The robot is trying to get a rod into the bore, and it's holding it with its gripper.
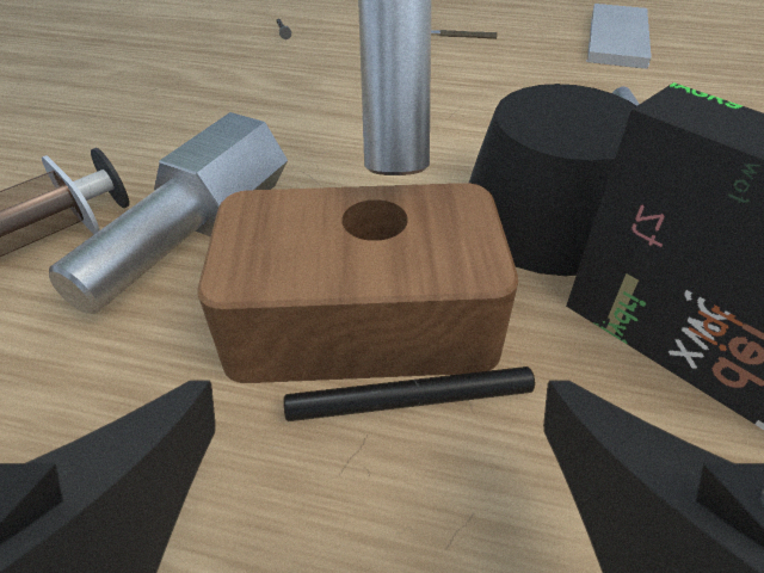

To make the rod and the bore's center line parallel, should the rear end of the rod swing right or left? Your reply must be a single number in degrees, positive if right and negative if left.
1
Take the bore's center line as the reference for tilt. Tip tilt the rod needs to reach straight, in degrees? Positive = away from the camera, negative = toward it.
+20°
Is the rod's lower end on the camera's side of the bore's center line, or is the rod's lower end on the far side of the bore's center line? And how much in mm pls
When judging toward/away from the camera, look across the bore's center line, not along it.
Far side, 10 mm
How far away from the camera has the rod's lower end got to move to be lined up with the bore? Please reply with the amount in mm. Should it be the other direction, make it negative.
-10
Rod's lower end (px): [396, 169]
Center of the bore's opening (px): [374, 219]
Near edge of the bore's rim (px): [374, 240]
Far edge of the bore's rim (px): [375, 199]
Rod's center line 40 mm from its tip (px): [394, 11]
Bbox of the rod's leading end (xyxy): [369, 163, 425, 175]
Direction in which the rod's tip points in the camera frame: [0.03, 0.91, 0.42]
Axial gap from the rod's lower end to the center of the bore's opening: 10 mm
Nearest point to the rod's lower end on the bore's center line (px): [374, 189]
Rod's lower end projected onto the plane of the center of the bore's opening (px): [396, 199]
